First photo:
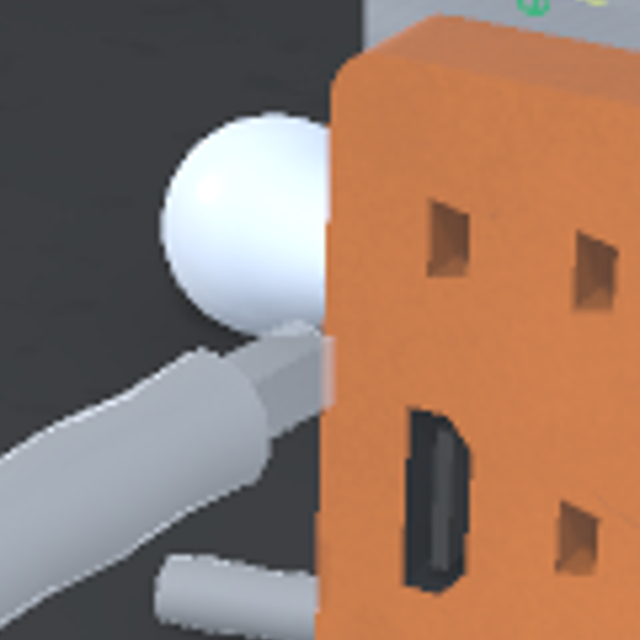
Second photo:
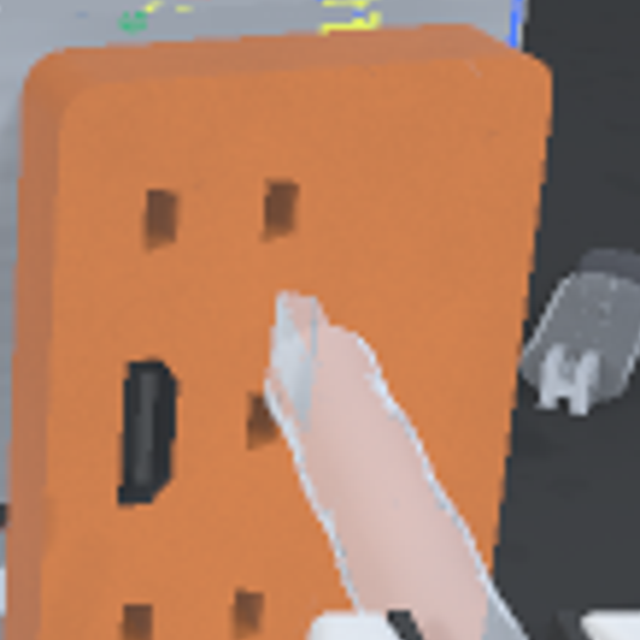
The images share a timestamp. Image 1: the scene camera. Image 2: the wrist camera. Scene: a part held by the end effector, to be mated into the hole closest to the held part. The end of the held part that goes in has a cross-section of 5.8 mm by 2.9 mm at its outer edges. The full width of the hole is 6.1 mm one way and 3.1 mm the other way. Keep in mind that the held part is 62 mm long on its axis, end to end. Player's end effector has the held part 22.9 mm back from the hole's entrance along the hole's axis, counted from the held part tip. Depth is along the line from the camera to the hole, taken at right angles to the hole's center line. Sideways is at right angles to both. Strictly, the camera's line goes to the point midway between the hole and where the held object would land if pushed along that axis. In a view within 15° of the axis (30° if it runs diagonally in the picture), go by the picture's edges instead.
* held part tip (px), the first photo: (316, 364)
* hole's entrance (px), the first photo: (448, 242)
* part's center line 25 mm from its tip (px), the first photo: (33, 522)
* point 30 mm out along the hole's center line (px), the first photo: (233, 398)
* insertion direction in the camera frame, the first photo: [0.40, -0.34, 0.85]
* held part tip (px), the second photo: (292, 322)
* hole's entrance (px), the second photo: (161, 219)
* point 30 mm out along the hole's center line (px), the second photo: (309, 362)
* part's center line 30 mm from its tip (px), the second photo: (397, 541)
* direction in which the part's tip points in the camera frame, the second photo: [0.00, -0.41, 0.91]
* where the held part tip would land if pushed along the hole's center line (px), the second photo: (182, 217)
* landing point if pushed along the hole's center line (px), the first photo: (473, 248)

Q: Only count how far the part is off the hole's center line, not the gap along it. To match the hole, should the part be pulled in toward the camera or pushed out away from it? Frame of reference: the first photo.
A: Pushed out

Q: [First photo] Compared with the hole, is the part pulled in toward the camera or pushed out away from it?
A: Pulled in

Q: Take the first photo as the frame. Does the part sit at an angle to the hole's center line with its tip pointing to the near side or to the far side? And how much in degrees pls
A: near side, 11°

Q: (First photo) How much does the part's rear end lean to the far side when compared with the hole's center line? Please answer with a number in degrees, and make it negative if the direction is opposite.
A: 11
